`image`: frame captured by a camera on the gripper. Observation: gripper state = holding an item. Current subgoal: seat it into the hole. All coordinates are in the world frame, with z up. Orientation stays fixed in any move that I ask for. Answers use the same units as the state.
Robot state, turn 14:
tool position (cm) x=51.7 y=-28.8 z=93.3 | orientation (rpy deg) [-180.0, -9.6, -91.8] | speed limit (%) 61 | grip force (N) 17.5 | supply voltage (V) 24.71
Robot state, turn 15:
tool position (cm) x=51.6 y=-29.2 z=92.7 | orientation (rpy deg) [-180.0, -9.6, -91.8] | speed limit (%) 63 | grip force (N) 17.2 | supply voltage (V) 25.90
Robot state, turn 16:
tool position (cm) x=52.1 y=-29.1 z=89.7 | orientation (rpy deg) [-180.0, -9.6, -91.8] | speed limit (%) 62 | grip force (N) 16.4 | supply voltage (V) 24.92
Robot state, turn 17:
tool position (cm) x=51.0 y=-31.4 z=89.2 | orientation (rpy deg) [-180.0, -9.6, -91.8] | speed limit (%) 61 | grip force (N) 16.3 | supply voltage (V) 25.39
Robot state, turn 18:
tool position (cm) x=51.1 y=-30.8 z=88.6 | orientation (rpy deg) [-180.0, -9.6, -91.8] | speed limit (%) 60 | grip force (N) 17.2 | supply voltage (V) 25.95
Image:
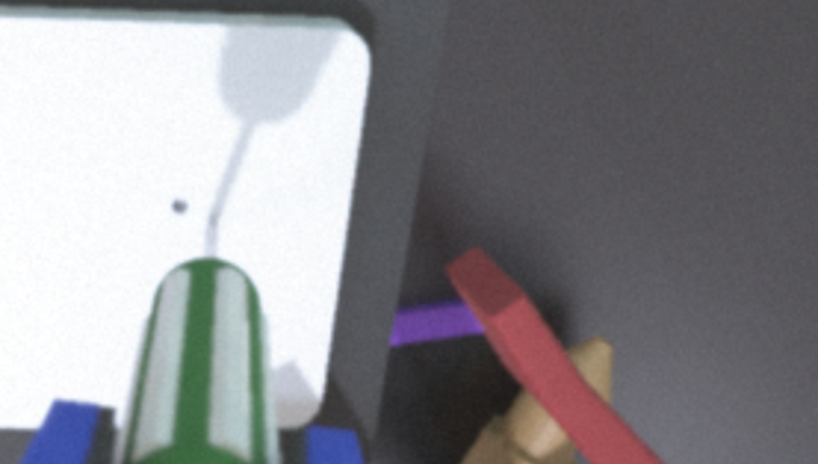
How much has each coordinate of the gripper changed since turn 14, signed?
x=-0.6 y=-2.0 z=-4.7
